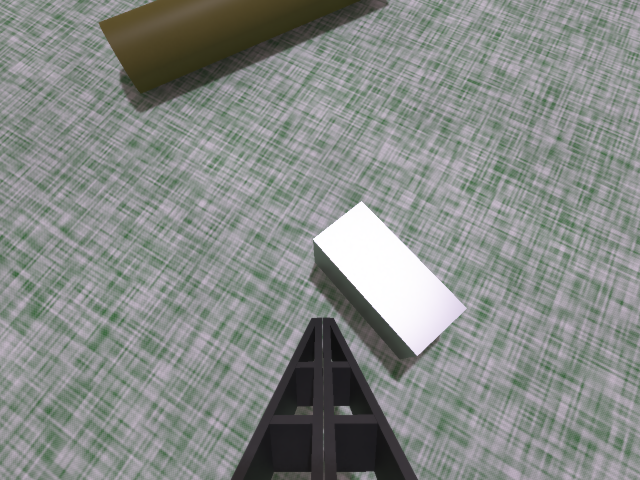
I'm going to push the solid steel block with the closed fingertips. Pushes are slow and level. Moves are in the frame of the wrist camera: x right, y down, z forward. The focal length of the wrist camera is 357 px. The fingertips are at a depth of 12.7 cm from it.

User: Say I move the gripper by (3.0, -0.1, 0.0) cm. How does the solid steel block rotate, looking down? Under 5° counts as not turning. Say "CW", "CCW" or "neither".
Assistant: CCW

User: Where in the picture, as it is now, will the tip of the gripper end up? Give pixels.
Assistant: (408, 330)

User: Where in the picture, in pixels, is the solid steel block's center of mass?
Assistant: (381, 282)
